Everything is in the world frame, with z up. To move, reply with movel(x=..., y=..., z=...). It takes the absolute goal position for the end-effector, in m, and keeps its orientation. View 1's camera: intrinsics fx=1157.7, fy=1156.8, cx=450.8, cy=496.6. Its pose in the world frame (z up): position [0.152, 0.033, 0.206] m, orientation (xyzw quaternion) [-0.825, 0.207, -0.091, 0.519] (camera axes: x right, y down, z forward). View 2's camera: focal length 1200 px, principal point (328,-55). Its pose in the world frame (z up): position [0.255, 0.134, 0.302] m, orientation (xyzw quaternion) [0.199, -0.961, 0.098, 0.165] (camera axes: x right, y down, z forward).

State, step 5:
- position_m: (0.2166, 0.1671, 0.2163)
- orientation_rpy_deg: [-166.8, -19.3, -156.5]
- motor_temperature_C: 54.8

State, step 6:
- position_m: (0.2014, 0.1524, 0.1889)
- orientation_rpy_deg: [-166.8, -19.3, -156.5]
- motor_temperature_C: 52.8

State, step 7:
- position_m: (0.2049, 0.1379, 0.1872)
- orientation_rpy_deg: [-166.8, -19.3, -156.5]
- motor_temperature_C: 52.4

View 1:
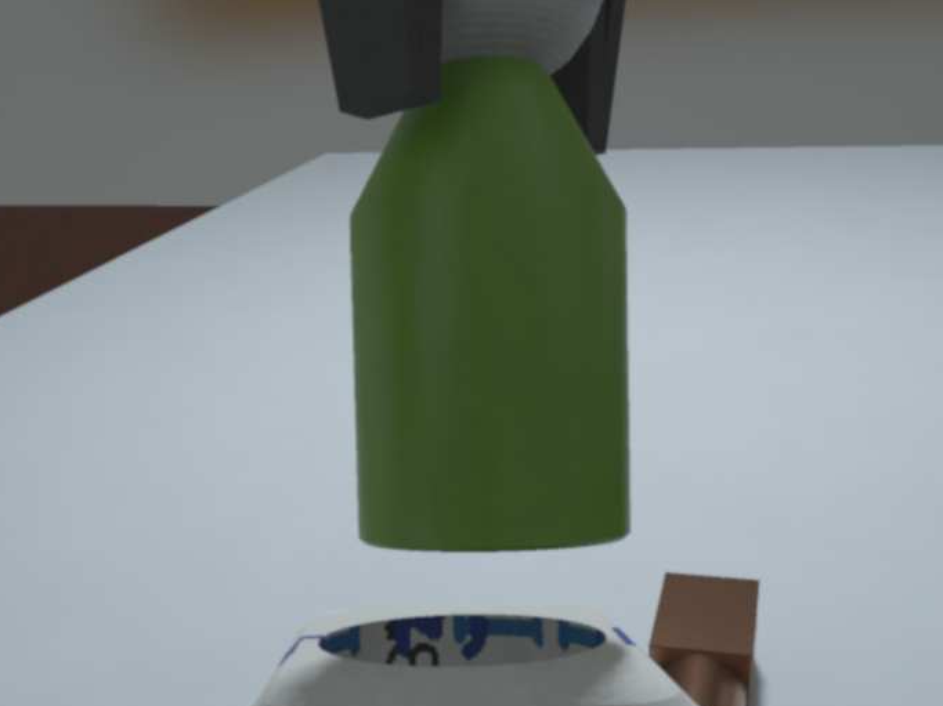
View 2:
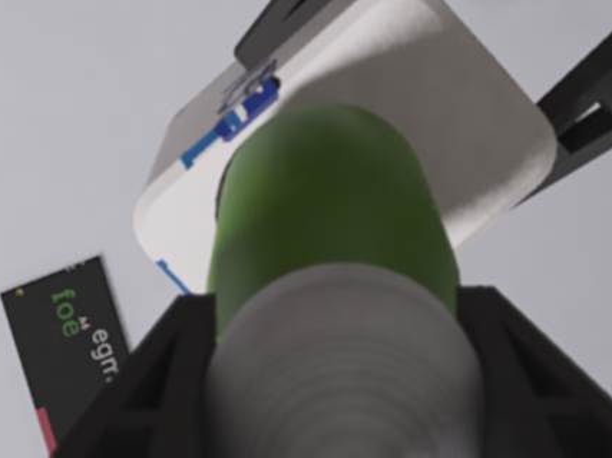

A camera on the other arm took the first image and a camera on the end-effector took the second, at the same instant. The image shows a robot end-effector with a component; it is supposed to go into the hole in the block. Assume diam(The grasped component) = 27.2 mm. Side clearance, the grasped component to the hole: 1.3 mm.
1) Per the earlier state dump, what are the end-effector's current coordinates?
(0.2049, 0.1379, 0.1872)
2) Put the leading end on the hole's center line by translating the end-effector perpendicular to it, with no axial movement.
movel(x=0.2031, y=0.1423, z=0.1860)
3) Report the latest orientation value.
[-166.8, -19.3, -156.5]
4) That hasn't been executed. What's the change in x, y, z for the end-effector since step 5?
(-0.0117, -0.0292, -0.0291)
